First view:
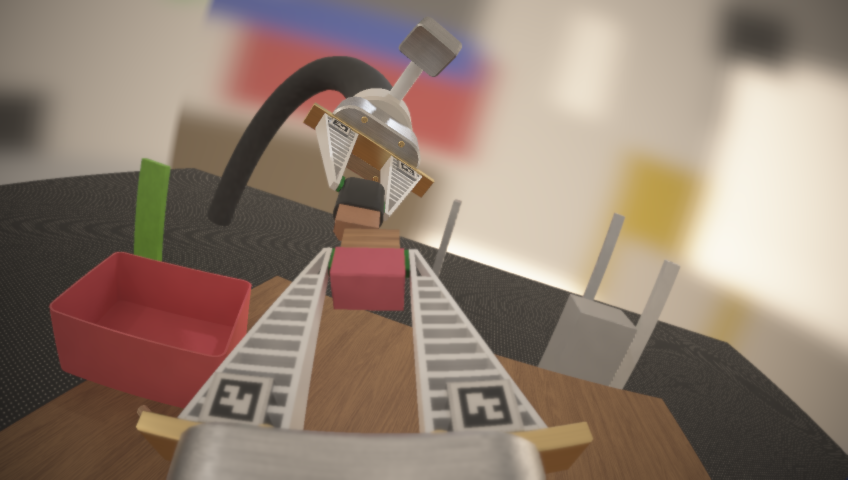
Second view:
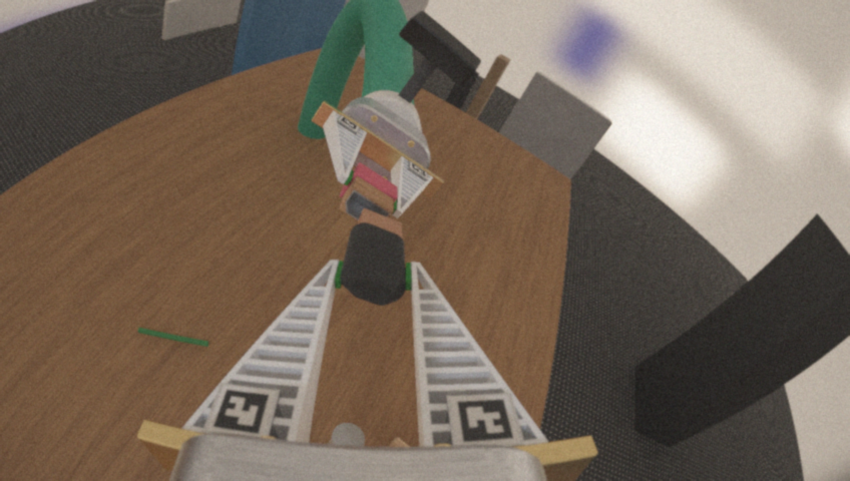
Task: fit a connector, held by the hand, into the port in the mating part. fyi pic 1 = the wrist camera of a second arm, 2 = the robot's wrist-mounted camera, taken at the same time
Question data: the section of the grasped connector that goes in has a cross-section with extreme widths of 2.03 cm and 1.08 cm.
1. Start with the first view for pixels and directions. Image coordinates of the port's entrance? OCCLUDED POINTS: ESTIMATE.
[371, 242]

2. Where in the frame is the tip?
[355, 233]

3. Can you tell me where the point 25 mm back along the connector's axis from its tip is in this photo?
[359, 209]

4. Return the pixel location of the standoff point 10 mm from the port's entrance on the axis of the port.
[372, 231]

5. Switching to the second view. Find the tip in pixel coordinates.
[378, 224]

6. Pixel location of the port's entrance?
[365, 211]

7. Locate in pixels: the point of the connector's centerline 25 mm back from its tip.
[376, 250]

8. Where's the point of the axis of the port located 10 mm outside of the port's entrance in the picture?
[363, 219]

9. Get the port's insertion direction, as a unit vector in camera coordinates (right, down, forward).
[-0.06, -0.49, 0.87]

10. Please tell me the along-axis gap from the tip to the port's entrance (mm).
7

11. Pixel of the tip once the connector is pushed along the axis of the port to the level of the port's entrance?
[379, 218]

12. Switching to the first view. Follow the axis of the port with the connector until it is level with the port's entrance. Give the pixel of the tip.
[353, 241]

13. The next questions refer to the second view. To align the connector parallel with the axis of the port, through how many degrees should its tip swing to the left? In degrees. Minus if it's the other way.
0

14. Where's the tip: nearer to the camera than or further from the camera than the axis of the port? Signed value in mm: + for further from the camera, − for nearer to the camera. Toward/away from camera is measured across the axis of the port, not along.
+3

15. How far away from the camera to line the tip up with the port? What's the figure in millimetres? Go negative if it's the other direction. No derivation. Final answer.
-3

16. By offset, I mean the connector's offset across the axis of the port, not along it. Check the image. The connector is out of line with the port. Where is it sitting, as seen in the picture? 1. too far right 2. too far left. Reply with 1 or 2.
1

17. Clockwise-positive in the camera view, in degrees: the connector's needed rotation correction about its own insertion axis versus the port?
11°

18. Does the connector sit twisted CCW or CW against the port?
It sits twisted 11° CCW.

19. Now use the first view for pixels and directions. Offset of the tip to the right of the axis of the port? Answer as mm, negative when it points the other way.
-8

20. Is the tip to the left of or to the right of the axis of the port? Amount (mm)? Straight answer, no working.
8 mm left
